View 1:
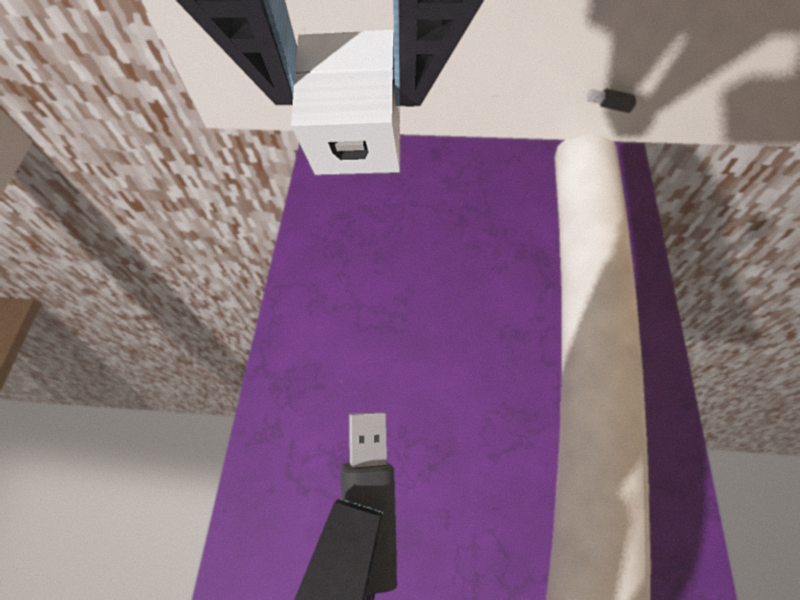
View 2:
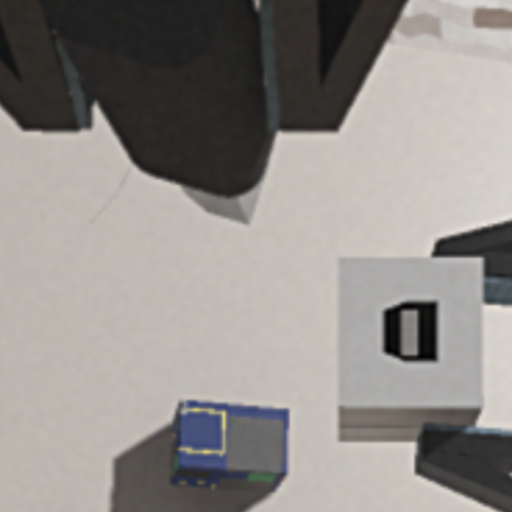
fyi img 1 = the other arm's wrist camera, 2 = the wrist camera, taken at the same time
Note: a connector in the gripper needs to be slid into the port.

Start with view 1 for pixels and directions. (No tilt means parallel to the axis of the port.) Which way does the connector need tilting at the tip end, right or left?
Right

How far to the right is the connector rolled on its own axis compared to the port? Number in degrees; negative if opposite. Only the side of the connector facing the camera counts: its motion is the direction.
18

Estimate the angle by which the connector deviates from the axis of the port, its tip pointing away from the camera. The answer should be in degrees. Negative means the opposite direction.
-4

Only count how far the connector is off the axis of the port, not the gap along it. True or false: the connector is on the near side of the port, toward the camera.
False
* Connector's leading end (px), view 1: (366, 413)
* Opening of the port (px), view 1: (349, 150)
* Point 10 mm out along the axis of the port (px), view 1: (348, 190)
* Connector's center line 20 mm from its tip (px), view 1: (367, 500)
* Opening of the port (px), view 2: (410, 331)
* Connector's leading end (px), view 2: (227, 177)
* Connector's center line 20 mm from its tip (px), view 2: (188, 87)
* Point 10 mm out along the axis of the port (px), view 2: (413, 309)
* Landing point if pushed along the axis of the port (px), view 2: (263, 347)
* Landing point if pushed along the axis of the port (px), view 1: (371, 192)
